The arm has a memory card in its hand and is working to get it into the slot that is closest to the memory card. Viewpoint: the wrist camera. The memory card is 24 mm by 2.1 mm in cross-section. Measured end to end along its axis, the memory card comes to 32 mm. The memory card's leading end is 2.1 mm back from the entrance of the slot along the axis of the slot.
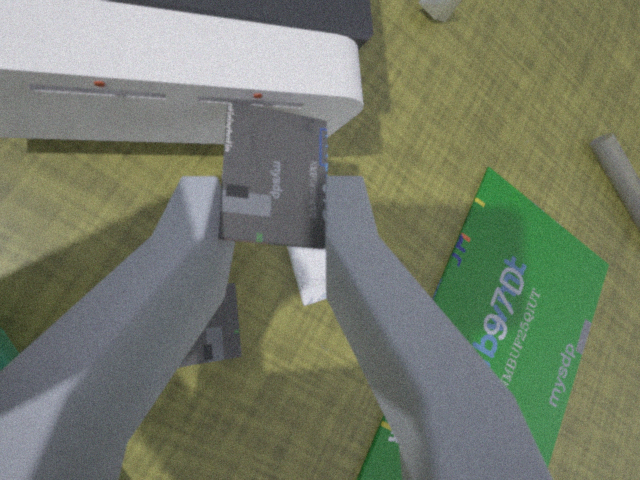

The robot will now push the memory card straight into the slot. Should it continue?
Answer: No. Swing the memory card's back end 6 degrees to the right and 10 degrees away from the viewer, pivoting on its leading end. Shift the memory card 5.8 mm to the left and 1.5 mm toward the viewer. Then guide it straight in.
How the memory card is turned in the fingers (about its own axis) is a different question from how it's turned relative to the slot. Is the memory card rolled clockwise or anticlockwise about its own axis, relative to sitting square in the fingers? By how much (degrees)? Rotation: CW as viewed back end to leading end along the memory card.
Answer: Clockwise, 23 degrees
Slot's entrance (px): (253, 102)
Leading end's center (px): (278, 112)
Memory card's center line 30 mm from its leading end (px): (274, 235)
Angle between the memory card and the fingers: 26 degrees
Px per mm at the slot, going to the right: 4.4
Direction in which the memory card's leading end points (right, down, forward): [0.00, -0.97, 0.25]
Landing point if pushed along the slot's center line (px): (278, 103)
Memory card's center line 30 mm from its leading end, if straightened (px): (289, 238)
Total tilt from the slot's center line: 12 degrees
